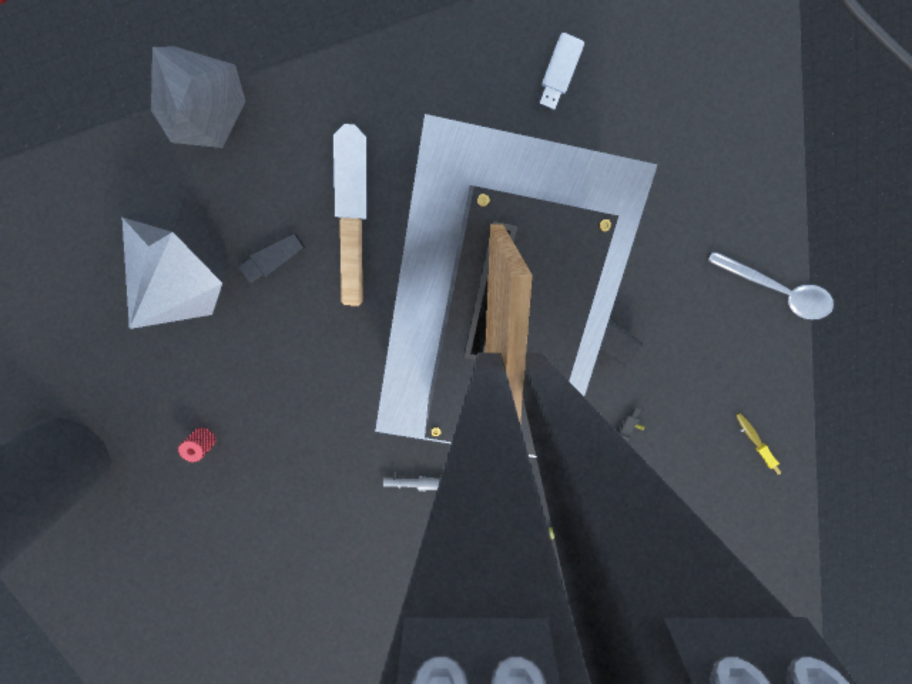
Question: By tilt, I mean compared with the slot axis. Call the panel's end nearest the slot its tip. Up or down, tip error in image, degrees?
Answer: Up 4.4°
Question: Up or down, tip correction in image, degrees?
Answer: Down 4.4°
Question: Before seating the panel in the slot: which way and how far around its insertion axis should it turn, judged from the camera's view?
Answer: clockwise 10.5°
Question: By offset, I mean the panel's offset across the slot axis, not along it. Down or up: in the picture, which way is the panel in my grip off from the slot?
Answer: up
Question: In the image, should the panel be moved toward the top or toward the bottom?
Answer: Bottom
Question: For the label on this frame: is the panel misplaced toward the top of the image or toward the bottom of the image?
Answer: Top
